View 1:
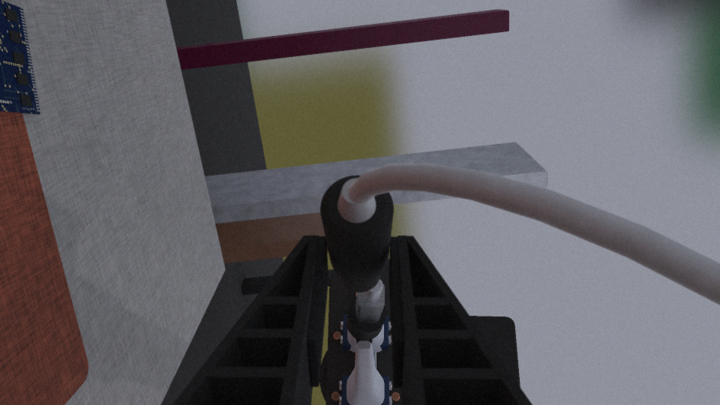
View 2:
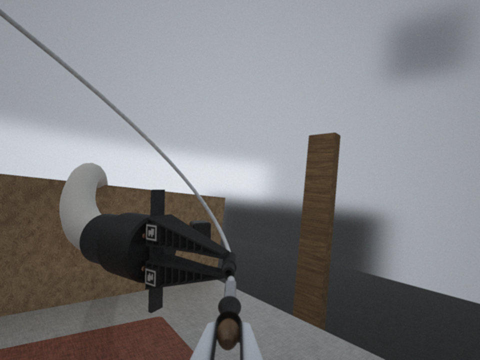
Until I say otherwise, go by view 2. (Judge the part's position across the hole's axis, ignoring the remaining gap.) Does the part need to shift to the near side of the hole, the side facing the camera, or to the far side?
far

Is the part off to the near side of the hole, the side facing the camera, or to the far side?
near

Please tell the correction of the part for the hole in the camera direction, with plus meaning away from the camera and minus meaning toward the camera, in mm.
+3.8 mm

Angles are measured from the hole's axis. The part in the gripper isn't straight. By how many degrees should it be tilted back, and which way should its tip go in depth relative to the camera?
3°, tip away from the camera

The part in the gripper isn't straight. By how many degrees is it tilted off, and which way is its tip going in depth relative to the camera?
3°, tip toward the camera

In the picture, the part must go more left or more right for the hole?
More left

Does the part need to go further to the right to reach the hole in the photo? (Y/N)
N
